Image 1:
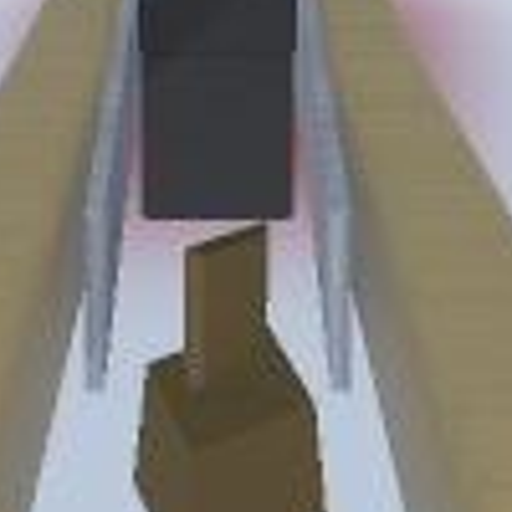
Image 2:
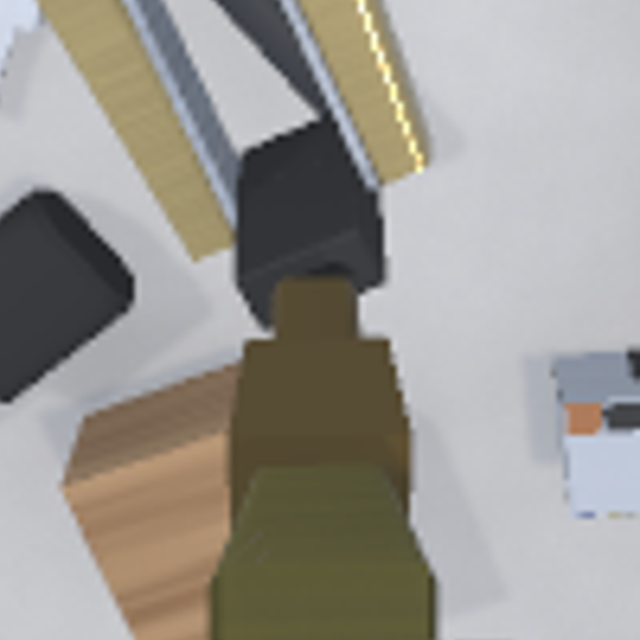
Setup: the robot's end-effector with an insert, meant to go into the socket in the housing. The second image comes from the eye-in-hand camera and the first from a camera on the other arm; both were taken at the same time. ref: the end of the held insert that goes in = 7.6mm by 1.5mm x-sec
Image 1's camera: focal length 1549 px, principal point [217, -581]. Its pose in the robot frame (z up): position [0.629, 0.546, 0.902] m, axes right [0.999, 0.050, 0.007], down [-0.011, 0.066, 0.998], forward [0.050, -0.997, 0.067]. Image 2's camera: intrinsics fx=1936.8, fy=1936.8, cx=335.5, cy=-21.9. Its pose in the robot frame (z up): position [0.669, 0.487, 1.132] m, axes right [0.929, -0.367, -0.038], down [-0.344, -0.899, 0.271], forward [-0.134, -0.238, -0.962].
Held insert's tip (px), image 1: [230, 239]
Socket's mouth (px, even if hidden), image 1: [217, 195]
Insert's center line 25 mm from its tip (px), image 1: [229, 483]
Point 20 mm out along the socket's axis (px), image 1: [217, 398]
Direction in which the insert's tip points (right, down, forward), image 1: [0.00, -0.97, -0.24]
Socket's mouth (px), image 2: [309, 283]
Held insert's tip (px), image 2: [314, 284]
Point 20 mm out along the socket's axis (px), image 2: [310, 420]
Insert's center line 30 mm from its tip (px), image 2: [320, 519]
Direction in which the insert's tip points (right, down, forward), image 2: [-0.03, -0.43, 0.90]
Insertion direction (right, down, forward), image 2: [-0.02, -0.40, 0.92]
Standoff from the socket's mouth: 3 mm
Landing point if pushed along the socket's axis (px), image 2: [314, 266]
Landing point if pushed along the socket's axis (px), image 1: [230, 207]
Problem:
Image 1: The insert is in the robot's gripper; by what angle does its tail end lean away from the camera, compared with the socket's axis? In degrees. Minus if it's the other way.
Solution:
2
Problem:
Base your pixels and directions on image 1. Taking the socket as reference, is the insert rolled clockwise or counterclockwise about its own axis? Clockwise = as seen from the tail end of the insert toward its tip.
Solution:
Clockwise
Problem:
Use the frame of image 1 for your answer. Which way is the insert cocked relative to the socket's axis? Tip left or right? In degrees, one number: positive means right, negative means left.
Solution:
0
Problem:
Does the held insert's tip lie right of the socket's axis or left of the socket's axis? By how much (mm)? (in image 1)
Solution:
Right, 1 mm
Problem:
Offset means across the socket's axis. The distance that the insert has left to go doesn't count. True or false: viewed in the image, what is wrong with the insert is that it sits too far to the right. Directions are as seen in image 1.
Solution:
True
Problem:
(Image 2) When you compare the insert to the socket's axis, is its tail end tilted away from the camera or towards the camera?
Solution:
Away
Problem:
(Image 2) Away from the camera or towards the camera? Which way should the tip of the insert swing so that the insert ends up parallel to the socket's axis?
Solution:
Away
